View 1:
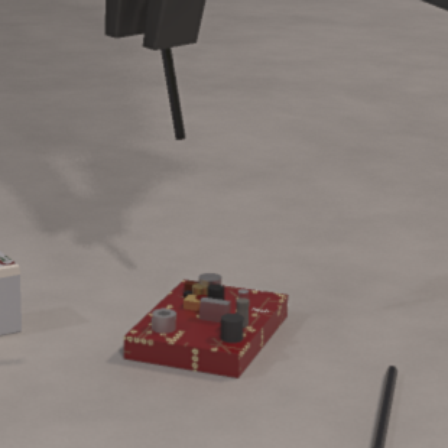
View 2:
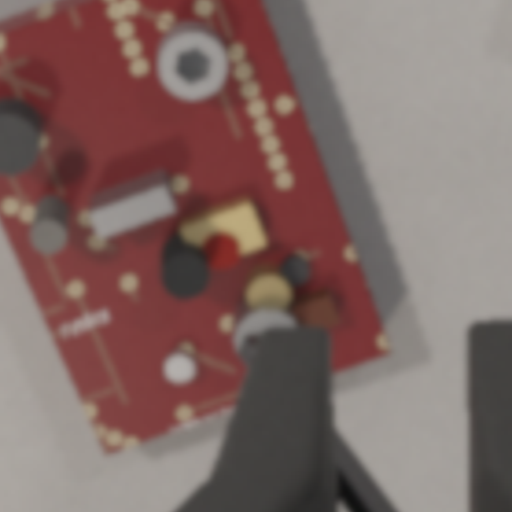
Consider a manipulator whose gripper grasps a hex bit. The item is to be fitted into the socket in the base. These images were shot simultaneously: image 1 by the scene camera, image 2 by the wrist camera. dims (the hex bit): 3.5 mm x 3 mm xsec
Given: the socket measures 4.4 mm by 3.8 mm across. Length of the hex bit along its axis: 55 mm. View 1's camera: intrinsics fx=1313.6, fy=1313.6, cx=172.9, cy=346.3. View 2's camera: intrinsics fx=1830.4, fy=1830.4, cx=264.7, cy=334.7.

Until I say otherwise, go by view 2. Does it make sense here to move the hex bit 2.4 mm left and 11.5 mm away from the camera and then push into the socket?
Not yet. That move goes the wrong way. Swing the hex bit's rear end 11° left and 3° away from the camera, pivoting on its tip. Twist it 16° counterclockwise, as seen from its rear end. Move the hex bit 2.4 mm left and 11.5 mm toward the camera. Then slide it straight in.
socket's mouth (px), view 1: [164, 313]
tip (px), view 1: [180, 139]
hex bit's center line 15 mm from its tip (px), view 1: [172, 89]
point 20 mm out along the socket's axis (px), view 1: [164, 252]
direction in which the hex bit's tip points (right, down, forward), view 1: [0.16, 0.93, 0.34]
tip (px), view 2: [255, 348]
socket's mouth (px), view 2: [193, 66]
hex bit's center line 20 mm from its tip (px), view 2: [316, 434]
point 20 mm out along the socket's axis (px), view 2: [198, 117]
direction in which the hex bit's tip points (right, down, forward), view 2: [-0.24, -0.32, 0.92]
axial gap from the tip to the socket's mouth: 52.5 mm
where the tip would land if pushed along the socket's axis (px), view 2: [227, 162]
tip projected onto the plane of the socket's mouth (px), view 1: [178, 300]
